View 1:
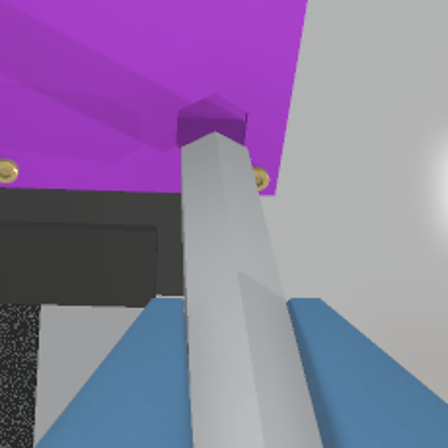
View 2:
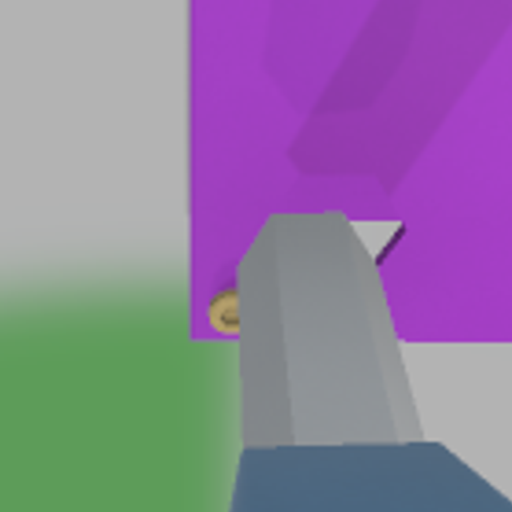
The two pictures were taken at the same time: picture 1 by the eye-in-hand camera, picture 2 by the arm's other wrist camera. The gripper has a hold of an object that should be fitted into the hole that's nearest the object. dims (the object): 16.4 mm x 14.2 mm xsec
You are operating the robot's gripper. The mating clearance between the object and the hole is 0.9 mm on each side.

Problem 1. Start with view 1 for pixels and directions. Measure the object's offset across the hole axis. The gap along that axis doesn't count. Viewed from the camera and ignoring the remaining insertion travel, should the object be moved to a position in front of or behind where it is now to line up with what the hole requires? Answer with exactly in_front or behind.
in_front
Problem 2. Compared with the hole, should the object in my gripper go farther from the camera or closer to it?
It should go closer to the camera.
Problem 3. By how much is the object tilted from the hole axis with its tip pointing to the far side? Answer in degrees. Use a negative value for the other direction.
-1
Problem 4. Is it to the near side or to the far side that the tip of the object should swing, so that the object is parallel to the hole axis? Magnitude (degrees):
Far side, 1 degree
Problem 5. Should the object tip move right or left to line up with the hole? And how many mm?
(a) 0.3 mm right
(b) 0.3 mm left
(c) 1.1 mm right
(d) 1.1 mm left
c
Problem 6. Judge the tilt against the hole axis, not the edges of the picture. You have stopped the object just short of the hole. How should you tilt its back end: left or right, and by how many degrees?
Right, 2°
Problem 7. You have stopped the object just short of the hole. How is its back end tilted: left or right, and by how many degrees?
Left, 2°
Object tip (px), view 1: (213, 163)
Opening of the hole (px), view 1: (211, 129)
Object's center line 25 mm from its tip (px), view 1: (223, 239)
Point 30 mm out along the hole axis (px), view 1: (227, 206)
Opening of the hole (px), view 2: (333, 230)
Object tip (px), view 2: (306, 266)
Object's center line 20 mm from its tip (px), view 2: (322, 370)
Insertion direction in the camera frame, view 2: [0.00, -0.44, 0.90]
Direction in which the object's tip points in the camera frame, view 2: [0.03, -0.42, 0.91]
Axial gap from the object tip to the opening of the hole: 8.2 mm
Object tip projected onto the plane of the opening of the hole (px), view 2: (299, 230)
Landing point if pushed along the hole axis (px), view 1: (209, 145)
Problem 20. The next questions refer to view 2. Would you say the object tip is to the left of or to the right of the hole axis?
Left
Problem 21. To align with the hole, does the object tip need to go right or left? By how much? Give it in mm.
Right, 4.1 mm
